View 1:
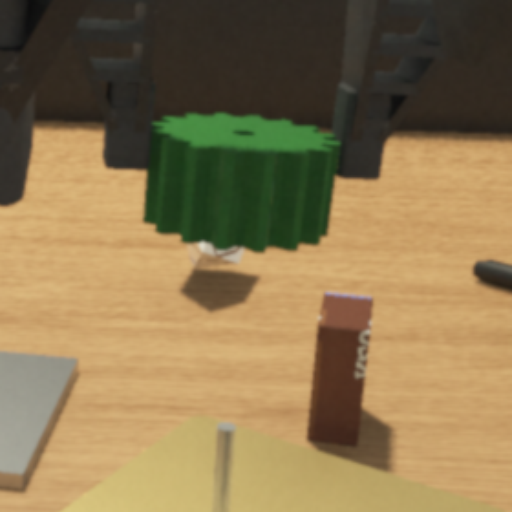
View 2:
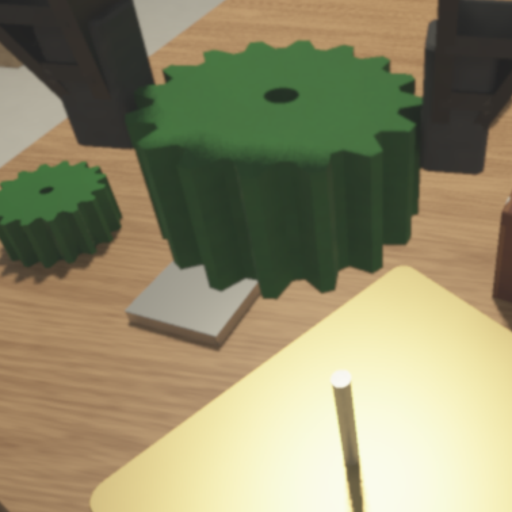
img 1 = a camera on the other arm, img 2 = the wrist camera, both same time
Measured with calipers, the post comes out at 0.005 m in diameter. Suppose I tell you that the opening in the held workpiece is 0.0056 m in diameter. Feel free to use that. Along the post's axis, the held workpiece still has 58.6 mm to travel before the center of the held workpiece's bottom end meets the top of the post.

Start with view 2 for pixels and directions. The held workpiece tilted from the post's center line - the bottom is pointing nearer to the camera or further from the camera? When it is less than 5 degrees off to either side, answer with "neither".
neither

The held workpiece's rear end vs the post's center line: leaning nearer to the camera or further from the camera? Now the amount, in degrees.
nearer, 1 degree

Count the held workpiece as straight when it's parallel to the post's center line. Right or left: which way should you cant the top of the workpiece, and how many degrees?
Left, 2 degrees

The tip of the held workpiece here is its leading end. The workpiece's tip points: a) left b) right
a

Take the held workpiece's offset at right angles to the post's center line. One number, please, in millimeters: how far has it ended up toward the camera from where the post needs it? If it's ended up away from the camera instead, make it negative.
+4 mm

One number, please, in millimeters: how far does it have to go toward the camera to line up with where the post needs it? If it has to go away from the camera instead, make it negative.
-4 mm

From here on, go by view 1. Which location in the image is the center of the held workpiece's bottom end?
[234, 223]

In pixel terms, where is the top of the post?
[226, 426]

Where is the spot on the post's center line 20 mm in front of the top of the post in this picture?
[231, 358]

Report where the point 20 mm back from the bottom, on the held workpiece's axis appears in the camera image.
[242, 144]

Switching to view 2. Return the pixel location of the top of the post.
[340, 378]

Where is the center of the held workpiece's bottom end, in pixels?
[295, 207]

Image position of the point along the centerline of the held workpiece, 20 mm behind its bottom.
[283, 111]

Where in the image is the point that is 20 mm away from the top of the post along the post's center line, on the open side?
[333, 326]

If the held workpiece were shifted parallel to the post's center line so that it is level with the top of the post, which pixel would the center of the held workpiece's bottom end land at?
[326, 394]

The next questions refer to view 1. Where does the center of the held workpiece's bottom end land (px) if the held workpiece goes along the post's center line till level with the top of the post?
[219, 435]

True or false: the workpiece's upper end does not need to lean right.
true

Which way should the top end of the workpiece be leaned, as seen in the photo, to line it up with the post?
Left

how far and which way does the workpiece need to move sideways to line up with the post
2 mm right

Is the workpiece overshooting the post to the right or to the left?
left
